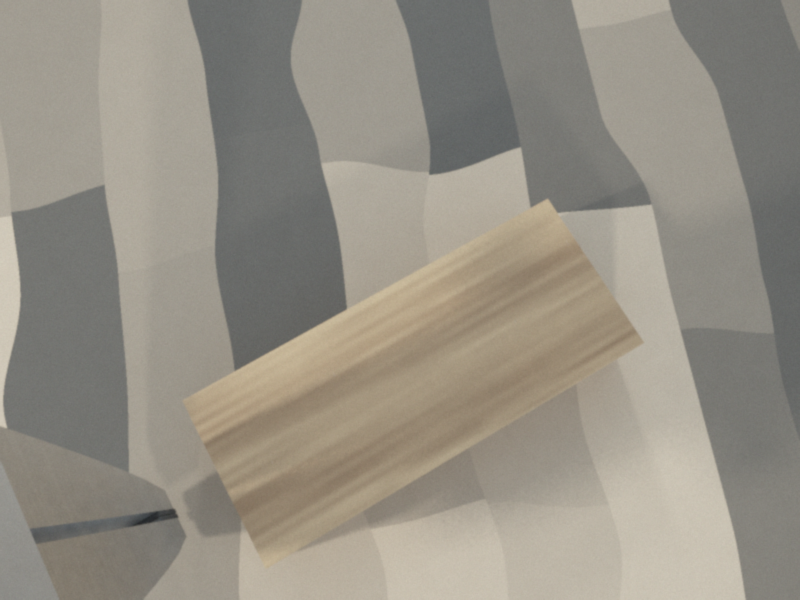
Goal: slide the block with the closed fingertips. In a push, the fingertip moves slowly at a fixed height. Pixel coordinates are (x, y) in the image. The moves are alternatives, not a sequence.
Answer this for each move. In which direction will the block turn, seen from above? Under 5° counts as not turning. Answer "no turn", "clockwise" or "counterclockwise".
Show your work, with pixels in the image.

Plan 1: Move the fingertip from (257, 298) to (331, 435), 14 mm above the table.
Center of mass: (415, 377)
Looking along the push, its line passes 36 mm right of the center of mass.
Pushing on the right turns it counterclockwise.
Answer: counterclockwise

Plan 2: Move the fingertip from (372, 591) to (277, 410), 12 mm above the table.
Center of mass: (415, 377)
Looking along the push, its line passes 49 mm left of the center of mass.
Pushing on the left turns it clockwise.
Answer: clockwise
